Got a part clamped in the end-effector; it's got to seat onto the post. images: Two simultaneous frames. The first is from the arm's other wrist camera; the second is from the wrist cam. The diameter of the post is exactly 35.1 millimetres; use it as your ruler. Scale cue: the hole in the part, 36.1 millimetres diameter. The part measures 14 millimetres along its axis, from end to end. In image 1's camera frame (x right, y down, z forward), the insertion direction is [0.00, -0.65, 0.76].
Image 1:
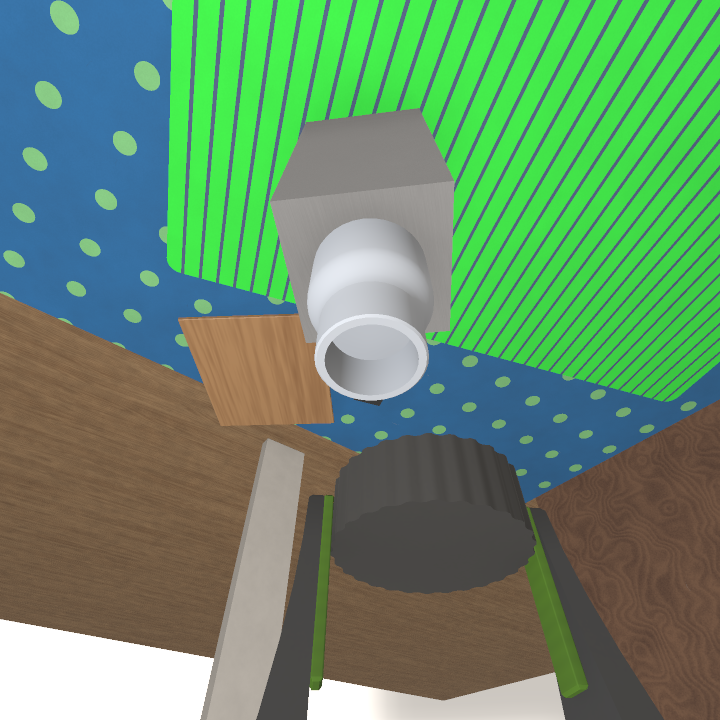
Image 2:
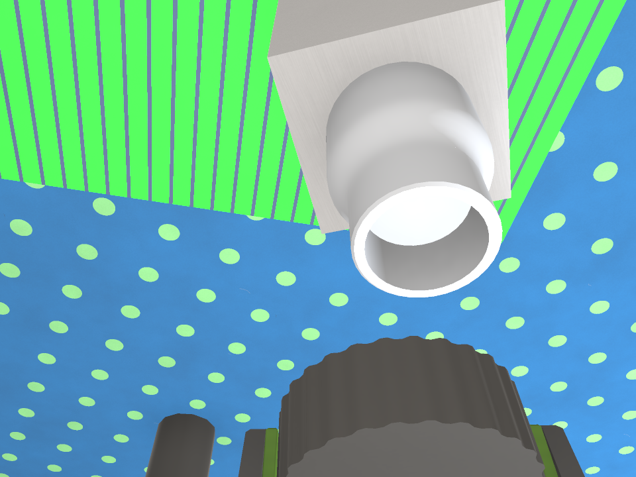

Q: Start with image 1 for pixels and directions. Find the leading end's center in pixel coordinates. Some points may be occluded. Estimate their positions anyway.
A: [424, 490]
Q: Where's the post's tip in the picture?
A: [371, 362]
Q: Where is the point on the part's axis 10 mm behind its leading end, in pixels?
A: [429, 533]
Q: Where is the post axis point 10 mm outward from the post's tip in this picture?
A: [372, 385]
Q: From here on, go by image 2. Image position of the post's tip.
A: [426, 246]
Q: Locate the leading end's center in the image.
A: [397, 414]
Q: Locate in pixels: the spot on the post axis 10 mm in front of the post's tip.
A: [433, 275]
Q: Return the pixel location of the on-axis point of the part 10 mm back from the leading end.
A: [405, 469]
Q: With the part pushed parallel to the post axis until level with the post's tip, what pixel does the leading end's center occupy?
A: [376, 250]
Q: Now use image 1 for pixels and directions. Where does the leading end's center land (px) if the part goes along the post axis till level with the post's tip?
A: [409, 362]
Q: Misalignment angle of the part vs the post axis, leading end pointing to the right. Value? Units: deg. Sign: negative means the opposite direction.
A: 1
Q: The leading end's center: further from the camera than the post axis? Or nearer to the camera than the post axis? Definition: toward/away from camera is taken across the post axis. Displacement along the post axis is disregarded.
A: Further
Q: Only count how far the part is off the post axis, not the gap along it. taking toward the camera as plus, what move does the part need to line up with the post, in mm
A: +1 mm
